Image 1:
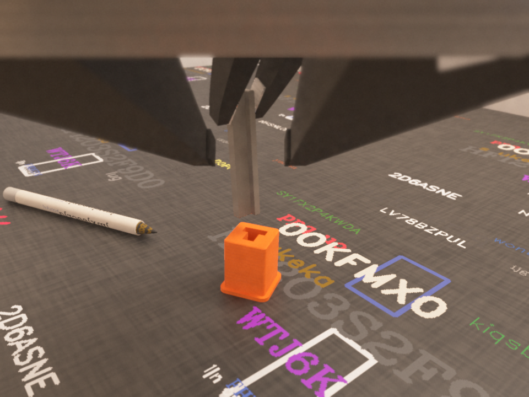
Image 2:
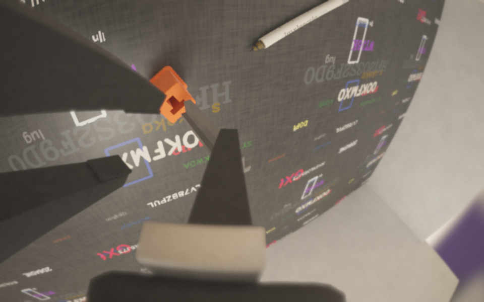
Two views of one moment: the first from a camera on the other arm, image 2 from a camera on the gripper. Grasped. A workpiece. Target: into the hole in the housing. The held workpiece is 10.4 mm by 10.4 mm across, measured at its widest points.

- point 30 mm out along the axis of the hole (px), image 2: (189, 129)
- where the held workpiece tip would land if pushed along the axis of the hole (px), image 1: (244, 229)
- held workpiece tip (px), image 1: (244, 214)
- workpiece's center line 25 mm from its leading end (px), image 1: (241, 164)
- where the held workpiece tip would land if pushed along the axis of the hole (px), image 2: (183, 101)
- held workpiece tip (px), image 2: (187, 107)
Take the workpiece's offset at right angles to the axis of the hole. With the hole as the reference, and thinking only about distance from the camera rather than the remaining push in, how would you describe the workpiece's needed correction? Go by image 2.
Closer to the camera
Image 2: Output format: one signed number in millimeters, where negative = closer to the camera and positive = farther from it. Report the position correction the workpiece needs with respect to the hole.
-2.0
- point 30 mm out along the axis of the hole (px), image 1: (253, 176)
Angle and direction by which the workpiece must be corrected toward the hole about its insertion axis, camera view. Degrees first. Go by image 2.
29.7° counterclockwise
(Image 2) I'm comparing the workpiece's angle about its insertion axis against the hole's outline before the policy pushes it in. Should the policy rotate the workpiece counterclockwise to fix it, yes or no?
Yes.
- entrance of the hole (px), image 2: (175, 103)
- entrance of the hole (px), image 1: (252, 234)
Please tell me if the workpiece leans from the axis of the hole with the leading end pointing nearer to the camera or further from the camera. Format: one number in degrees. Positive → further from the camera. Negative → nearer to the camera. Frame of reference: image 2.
0.6
